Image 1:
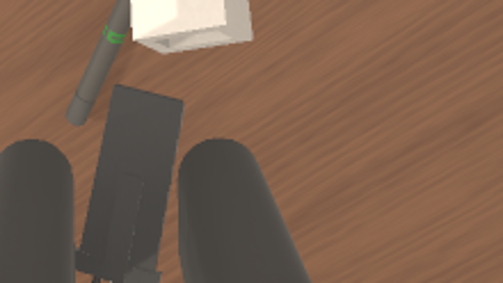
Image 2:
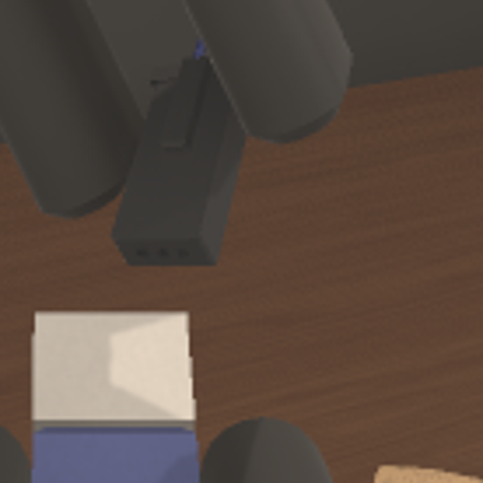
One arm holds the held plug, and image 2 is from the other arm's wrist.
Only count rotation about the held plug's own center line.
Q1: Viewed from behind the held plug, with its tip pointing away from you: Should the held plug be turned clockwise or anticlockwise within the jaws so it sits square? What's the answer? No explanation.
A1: Clockwise
